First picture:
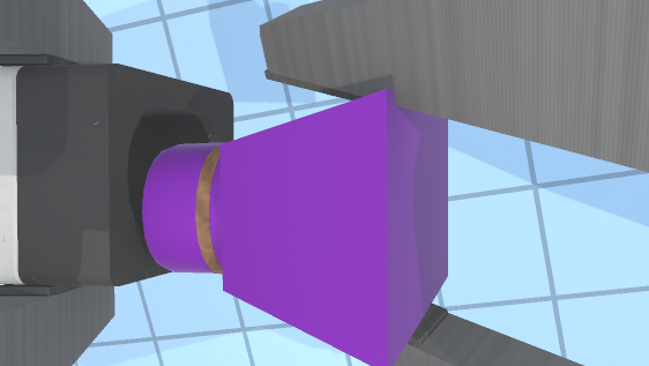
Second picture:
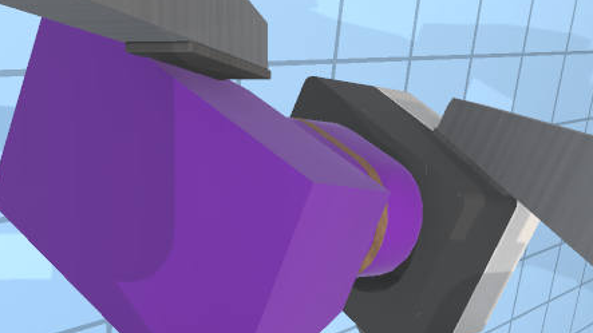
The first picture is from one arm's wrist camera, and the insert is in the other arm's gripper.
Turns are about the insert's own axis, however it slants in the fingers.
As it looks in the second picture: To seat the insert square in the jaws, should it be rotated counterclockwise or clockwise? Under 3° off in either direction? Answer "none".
counterclockwise

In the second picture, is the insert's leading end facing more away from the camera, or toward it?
away
